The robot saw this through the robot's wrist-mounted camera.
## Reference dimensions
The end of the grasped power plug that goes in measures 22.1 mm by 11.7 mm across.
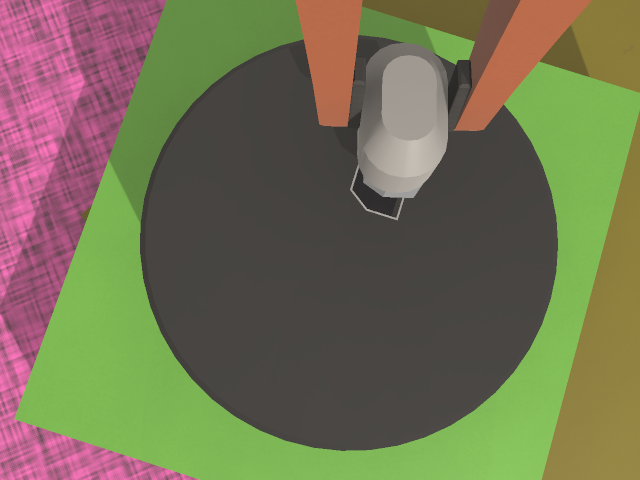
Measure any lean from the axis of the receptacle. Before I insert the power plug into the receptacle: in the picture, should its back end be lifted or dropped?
Dropped
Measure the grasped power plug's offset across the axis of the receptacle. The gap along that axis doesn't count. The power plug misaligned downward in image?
No
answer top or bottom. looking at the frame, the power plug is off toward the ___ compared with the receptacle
top
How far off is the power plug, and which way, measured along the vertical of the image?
2 mm toward the top
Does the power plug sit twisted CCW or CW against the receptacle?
It sits twisted 16° CCW.
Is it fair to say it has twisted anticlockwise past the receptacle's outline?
Yes
